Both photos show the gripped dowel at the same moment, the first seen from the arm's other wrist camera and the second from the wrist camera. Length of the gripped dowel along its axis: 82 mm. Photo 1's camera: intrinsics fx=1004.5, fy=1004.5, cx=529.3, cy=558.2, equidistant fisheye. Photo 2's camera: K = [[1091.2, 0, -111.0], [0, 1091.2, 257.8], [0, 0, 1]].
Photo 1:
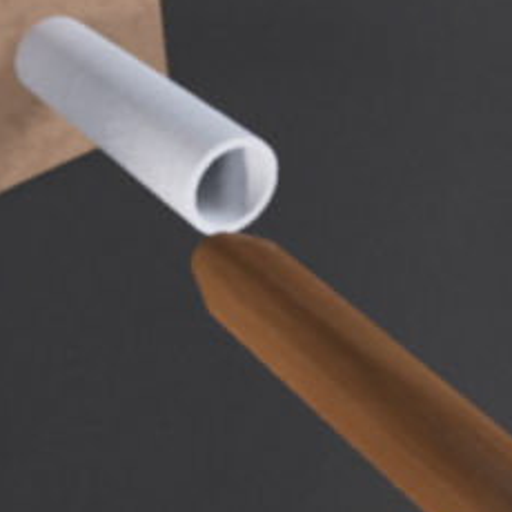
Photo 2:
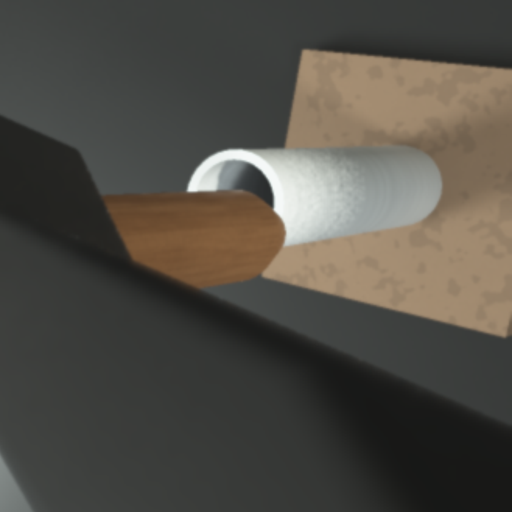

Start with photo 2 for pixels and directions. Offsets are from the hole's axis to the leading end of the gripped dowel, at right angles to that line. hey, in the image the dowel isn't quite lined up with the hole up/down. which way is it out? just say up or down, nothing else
down
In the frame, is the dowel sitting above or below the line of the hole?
Below
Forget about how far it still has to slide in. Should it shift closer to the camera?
No
